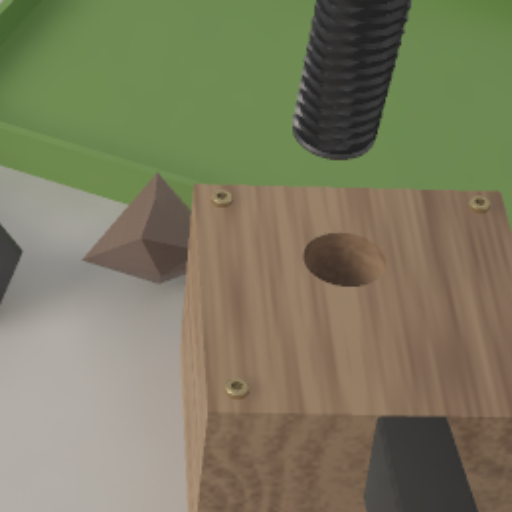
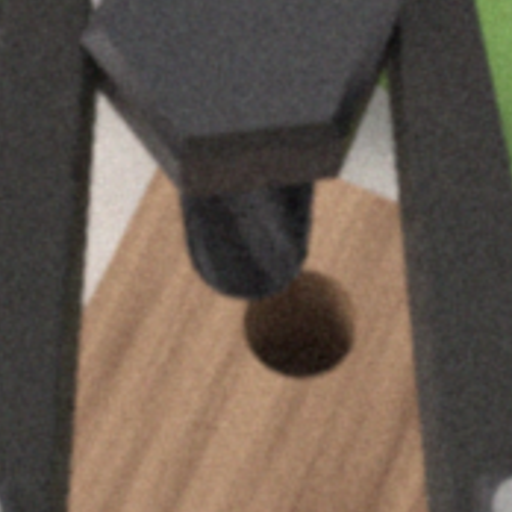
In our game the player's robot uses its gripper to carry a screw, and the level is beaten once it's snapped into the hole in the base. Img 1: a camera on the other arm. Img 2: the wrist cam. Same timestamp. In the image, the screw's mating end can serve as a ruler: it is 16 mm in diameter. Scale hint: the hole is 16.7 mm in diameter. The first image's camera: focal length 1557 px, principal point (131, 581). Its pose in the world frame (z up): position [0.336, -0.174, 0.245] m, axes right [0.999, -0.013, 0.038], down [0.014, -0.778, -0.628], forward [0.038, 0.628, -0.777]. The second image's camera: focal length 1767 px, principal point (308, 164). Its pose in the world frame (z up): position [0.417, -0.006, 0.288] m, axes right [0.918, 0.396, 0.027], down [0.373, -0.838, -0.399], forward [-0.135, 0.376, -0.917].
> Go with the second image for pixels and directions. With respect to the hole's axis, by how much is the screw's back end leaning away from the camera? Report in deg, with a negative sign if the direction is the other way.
-5

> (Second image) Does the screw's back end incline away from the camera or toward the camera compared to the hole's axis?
Toward

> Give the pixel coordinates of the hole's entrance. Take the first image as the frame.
(344, 259)

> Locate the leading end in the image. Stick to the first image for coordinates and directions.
(333, 133)

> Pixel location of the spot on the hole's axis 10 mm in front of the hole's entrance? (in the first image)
(352, 218)

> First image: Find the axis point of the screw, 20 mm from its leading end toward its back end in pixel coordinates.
(354, 40)

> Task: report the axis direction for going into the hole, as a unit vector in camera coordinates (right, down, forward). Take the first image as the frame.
[-0.04, 0.63, 0.78]

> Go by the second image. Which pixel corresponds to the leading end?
(248, 243)

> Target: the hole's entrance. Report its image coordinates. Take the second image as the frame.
(300, 323)

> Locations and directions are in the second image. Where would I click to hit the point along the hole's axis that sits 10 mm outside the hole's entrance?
(302, 300)

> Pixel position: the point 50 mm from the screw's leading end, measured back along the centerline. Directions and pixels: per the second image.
(245, 109)

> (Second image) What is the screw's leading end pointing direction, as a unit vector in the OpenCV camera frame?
[-0.03, 0.31, 0.95]

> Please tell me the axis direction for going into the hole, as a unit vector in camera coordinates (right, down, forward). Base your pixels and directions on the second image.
[-0.03, 0.40, 0.92]

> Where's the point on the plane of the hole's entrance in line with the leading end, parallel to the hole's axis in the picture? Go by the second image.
(249, 320)

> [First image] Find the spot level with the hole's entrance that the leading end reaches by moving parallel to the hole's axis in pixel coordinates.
(311, 267)

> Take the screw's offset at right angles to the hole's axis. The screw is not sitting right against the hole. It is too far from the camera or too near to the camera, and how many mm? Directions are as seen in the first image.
Too near to the camera, by 4.0 mm.

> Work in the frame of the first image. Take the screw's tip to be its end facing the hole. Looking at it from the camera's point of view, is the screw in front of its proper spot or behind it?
front
